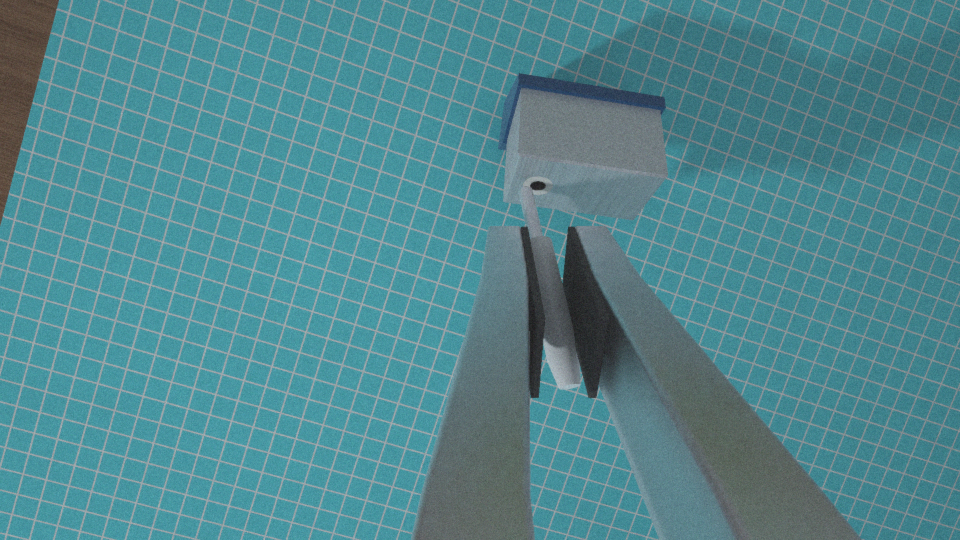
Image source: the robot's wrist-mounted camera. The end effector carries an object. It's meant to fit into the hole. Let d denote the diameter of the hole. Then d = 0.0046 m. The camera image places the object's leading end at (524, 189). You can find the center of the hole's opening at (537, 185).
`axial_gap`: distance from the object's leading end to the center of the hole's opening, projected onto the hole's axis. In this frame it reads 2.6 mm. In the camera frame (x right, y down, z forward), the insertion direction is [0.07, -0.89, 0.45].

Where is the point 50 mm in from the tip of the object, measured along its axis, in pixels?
(563, 358)
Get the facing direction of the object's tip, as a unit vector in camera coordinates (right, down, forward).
[-0.15, -0.89, 0.43]
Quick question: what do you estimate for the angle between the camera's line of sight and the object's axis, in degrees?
56°
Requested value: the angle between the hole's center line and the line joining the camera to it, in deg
53°
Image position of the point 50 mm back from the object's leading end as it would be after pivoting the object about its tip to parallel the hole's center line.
(517, 358)
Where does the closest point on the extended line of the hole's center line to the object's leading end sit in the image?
(537, 193)
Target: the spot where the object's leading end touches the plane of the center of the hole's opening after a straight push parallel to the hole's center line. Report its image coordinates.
(525, 181)
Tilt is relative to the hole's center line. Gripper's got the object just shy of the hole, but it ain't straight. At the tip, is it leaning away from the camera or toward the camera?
Toward
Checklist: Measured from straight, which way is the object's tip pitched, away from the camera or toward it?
The tip is pitched 2° toward the camera.
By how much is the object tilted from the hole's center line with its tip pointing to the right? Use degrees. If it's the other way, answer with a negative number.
-13
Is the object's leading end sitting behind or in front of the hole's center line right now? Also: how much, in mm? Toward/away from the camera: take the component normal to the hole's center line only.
in front, 1.8 mm
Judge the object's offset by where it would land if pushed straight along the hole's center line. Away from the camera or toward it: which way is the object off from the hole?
toward
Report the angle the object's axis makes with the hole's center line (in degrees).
13°
